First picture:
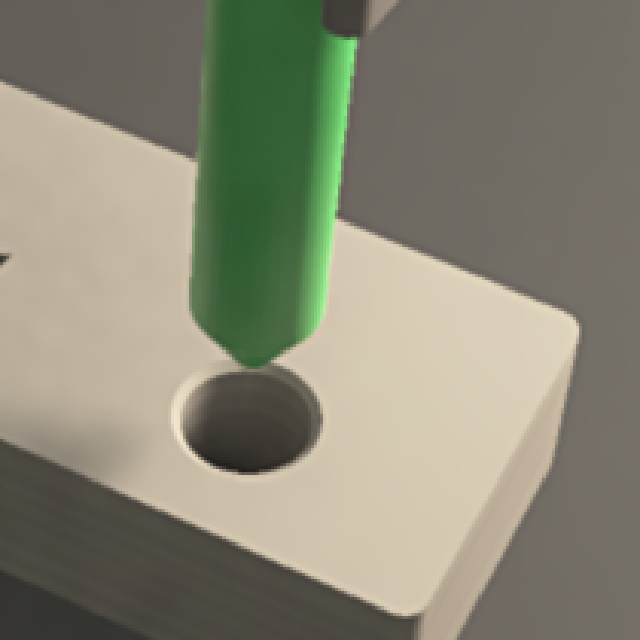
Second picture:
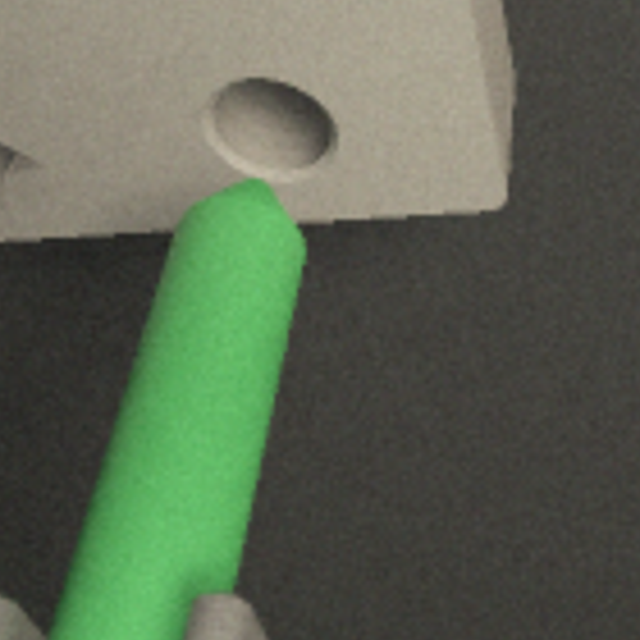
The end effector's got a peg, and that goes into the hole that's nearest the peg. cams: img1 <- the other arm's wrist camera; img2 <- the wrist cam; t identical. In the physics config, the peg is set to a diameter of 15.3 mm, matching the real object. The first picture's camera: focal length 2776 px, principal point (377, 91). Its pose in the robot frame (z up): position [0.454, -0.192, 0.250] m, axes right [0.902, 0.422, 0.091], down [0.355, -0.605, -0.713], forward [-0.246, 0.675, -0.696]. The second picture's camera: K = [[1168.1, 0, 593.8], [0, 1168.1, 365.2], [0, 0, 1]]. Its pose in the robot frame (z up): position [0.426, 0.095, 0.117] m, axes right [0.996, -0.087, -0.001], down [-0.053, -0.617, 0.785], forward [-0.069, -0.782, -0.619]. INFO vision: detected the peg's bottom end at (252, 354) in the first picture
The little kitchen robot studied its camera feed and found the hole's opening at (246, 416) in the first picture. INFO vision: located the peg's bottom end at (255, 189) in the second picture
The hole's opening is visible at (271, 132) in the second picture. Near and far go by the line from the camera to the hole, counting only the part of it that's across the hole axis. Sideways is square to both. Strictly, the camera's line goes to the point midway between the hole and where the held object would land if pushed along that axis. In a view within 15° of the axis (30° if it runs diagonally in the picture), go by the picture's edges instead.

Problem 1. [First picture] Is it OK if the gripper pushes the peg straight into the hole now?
Yes. It's lined up and straight, so push it straight in.
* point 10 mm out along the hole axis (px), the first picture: (251, 360)
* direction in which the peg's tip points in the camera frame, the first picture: [-0.09, 0.71, 0.70]
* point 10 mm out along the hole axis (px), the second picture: (257, 184)
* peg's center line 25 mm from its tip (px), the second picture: (215, 343)
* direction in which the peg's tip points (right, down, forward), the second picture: [0.00, -0.79, 0.62]
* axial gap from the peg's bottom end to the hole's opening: 11.1 mm
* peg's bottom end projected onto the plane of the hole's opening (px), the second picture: (270, 132)
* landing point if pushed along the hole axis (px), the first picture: (246, 415)
